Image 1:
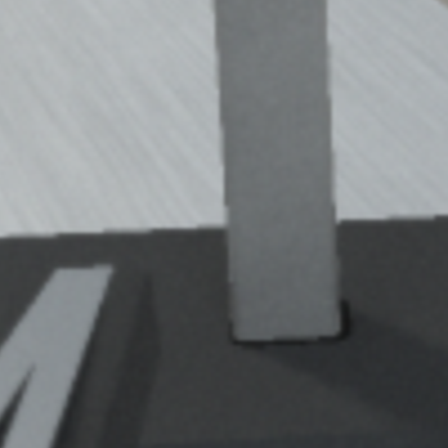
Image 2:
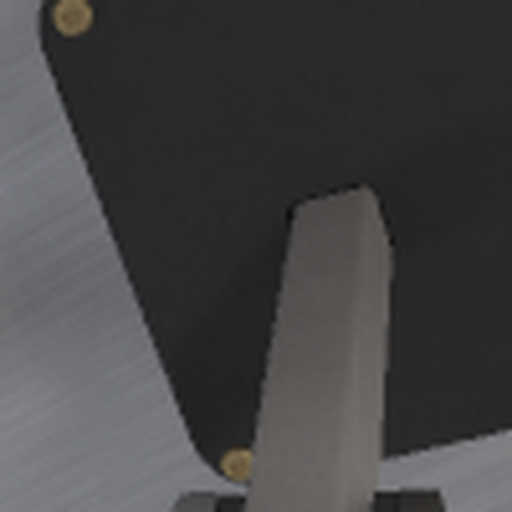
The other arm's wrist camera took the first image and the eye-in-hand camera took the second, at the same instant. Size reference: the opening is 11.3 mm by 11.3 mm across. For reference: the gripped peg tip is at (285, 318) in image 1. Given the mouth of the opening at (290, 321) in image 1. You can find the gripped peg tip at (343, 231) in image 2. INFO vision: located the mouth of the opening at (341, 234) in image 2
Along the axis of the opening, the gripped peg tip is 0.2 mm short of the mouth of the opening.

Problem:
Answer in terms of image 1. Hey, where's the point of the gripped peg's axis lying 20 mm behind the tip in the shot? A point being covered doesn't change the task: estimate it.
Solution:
(275, 116)

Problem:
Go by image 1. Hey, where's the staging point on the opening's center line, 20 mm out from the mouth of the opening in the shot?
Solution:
(279, 119)

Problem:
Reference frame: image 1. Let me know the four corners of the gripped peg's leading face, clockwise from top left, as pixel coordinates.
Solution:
(232, 301), (336, 296), (340, 335), (232, 341)

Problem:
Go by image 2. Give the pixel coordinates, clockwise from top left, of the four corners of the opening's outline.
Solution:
(282, 204), (373, 181), (399, 264), (310, 287)

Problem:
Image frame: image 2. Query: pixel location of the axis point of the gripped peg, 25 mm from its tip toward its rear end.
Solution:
(332, 324)

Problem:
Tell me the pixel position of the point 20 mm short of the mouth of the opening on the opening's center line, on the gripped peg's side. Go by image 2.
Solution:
(332, 307)

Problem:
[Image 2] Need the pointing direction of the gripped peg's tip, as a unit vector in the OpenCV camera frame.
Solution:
[0.00, -0.55, 0.83]

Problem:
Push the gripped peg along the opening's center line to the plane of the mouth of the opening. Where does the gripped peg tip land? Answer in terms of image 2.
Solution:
(343, 230)

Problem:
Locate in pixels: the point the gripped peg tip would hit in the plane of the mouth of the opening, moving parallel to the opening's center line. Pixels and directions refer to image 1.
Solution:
(285, 320)

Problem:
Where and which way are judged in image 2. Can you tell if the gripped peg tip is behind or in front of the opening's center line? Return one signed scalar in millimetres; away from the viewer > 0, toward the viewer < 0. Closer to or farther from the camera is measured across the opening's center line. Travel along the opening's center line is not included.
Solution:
-0.5

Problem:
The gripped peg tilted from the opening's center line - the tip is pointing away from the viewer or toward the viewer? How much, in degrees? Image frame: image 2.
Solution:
0°

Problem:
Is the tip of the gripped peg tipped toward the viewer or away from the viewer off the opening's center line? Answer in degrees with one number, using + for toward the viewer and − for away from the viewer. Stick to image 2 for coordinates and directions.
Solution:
0
